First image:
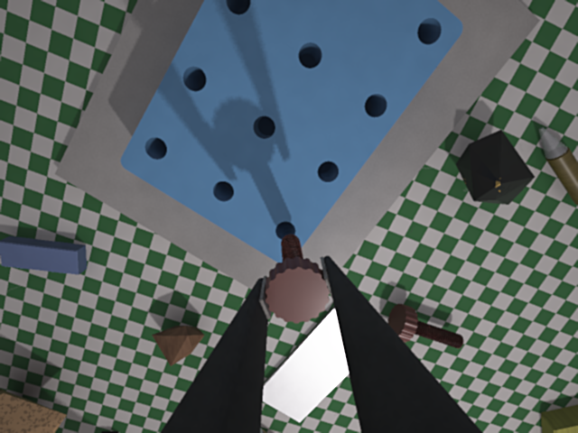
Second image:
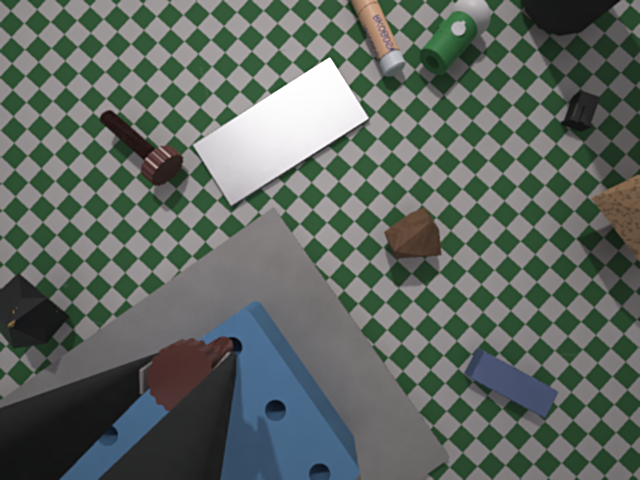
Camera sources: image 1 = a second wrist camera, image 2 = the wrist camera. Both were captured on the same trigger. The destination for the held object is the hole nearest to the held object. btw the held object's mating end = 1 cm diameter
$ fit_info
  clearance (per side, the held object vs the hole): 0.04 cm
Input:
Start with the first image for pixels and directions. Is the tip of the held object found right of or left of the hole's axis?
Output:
Right

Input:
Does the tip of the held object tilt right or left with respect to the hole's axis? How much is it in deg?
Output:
2 deg left

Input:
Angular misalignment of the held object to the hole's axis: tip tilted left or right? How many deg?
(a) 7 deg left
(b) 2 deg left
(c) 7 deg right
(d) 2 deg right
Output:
b

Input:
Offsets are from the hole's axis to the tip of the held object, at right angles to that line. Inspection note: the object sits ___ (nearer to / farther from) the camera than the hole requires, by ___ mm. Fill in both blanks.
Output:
Farther from, 2.7 mm
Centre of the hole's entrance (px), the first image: [285, 231]
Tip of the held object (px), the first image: [290, 242]
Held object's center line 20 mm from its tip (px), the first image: [292, 260]
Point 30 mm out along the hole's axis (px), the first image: [285, 253]
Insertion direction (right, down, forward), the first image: [-0.01, -0.30, 0.95]
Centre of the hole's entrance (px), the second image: [231, 347]
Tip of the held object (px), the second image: [223, 346]
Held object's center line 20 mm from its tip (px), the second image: [209, 356]
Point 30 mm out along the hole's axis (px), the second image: [213, 366]
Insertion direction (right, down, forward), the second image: [0.01, 0.02, 1.00]
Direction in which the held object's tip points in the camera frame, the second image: [0.04, 0.07, 1.00]
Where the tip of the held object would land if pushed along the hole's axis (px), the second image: [229, 340]
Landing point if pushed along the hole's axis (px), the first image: [290, 235]

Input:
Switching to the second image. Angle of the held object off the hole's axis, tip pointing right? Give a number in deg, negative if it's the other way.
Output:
1

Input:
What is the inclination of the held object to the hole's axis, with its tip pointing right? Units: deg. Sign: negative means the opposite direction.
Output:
1
